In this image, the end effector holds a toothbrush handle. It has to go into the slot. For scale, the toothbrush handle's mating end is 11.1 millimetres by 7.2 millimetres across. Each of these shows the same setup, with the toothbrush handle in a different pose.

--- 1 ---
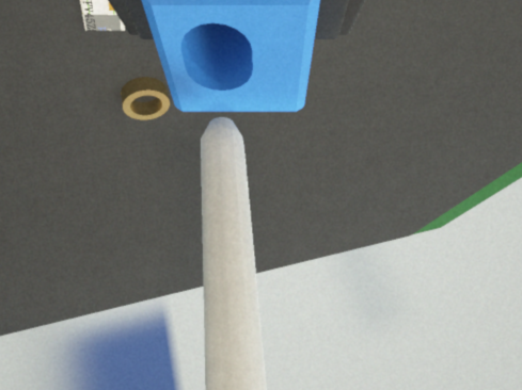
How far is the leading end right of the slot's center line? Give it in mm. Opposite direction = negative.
1.7

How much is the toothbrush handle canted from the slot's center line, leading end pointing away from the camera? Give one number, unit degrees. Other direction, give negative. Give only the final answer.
1

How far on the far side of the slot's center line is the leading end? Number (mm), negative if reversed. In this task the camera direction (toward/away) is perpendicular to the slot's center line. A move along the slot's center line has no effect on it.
6.3

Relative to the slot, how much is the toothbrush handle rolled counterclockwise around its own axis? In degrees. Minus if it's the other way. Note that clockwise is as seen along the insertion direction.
2

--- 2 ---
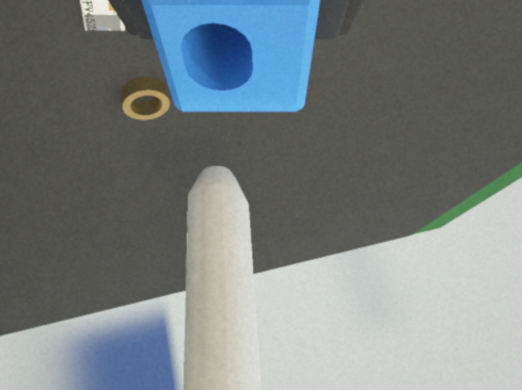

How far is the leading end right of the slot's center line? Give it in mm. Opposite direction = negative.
1.6

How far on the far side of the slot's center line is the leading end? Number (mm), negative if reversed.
0.1

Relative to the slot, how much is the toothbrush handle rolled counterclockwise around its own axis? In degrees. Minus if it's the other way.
14

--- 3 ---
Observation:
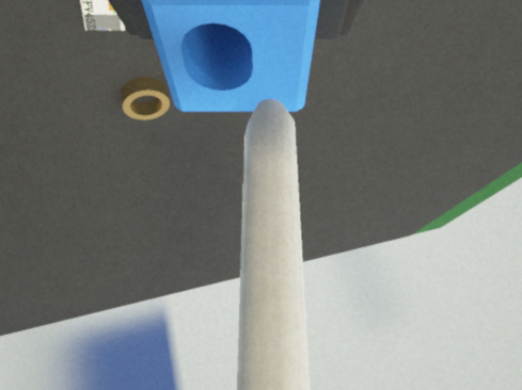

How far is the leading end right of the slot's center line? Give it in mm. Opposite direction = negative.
9.0

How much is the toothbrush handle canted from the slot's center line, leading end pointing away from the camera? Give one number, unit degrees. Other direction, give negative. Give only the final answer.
0

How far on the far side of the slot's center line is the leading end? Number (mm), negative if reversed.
-0.8

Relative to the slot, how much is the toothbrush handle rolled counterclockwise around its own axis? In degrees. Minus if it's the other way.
-10

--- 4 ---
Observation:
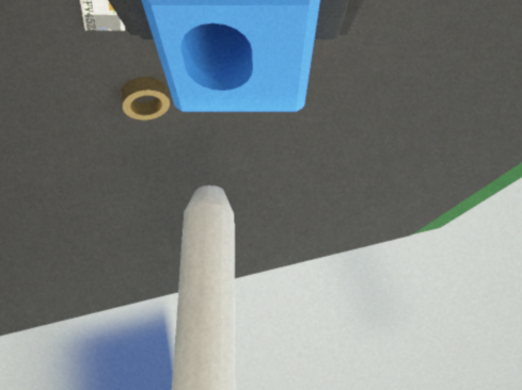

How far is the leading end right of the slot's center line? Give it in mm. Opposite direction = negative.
0.7

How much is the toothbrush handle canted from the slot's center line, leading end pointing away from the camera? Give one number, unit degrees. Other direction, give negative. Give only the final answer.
1

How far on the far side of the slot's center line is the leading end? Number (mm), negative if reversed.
4.6

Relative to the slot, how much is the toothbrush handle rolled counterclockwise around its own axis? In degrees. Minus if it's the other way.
-2

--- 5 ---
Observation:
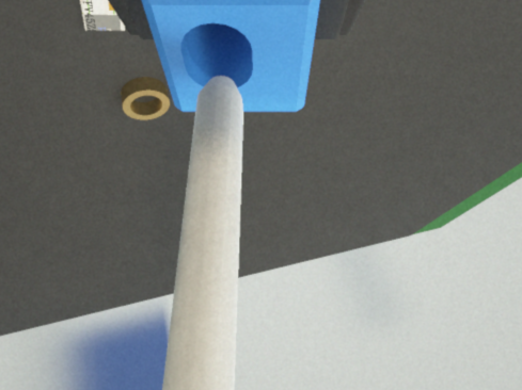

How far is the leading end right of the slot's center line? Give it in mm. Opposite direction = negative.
1.2

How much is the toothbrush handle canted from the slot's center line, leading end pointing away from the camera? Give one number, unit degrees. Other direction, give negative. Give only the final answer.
0

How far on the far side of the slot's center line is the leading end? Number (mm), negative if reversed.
-0.2

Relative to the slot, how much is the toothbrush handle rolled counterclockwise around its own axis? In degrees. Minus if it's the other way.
0

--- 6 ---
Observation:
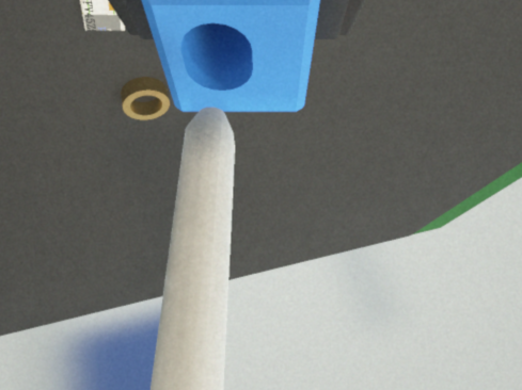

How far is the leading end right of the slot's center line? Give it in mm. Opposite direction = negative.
0.0

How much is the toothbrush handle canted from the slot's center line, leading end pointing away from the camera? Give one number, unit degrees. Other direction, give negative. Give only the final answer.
0

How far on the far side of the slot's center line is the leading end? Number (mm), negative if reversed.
0.0

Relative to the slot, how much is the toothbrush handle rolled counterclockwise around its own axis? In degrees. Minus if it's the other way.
0

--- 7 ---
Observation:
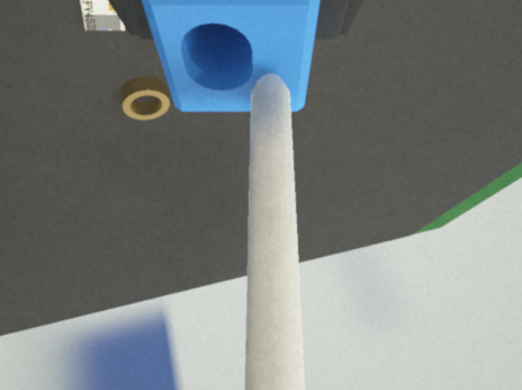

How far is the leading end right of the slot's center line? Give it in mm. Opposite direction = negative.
10.0

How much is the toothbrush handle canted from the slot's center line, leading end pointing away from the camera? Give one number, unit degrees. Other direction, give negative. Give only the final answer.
0

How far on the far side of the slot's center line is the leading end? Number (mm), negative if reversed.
6.0

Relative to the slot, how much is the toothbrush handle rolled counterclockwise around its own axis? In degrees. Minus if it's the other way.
1

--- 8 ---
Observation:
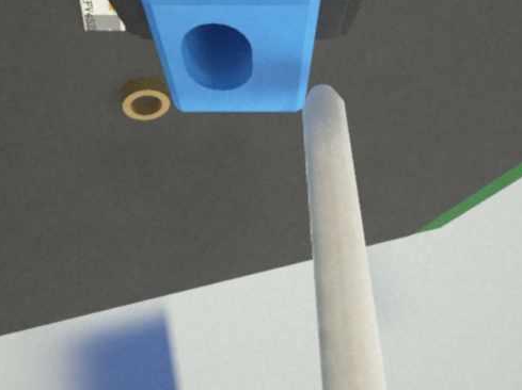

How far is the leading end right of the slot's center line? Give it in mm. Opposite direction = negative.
18.8

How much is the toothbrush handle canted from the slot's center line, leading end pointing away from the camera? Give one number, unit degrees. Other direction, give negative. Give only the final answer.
0

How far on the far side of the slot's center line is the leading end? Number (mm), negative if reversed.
5.1

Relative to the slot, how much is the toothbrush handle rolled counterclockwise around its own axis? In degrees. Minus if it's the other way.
6
